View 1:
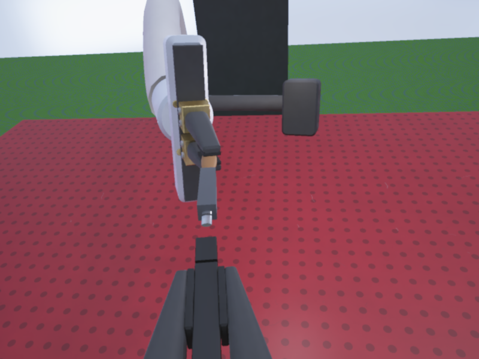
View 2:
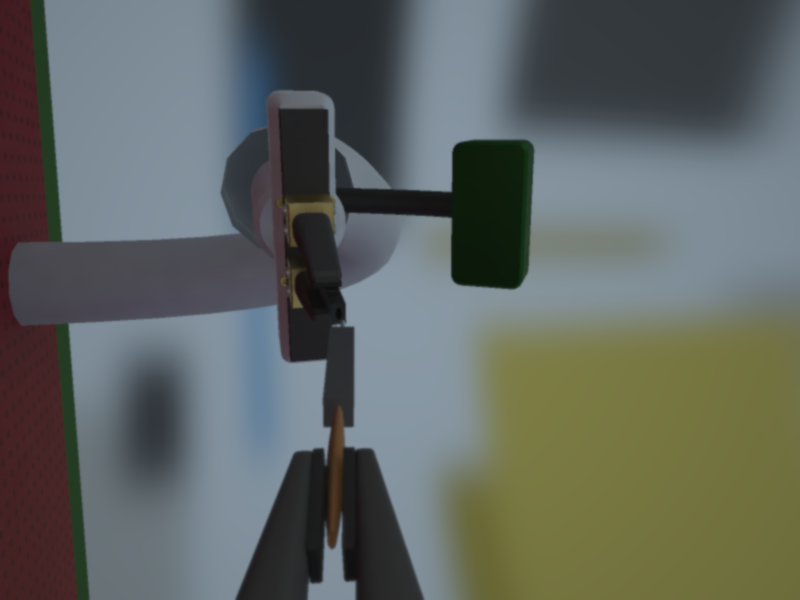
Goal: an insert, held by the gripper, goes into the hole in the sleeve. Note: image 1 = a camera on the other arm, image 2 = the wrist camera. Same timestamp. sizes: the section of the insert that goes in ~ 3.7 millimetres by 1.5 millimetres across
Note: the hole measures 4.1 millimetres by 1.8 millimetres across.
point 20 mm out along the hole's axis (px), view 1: (206, 205)
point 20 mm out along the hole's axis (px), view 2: (349, 341)
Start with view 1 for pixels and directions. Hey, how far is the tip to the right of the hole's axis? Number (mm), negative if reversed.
0.0
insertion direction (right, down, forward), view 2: [-0.24, -0.36, 0.90]
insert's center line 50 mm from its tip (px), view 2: (338, 419)
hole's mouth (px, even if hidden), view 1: (206, 242)
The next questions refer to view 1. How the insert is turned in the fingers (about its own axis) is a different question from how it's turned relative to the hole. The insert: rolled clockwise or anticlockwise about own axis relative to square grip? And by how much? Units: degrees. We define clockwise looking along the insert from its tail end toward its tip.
clockwise, 2°
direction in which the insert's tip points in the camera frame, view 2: [-0.07, -0.35, 0.93]
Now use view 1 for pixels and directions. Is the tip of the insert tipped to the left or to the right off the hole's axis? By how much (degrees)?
left, 1°
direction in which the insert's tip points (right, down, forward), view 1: [0.07, 0.39, -0.92]
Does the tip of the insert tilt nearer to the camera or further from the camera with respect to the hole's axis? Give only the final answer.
nearer
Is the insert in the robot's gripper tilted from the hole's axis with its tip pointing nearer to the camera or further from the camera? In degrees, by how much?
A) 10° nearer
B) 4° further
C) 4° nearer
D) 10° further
A
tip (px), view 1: (206, 225)
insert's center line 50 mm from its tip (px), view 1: (208, 172)
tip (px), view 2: (343, 325)
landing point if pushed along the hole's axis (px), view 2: (338, 313)
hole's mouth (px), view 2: (338, 314)
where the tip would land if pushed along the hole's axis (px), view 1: (206, 242)
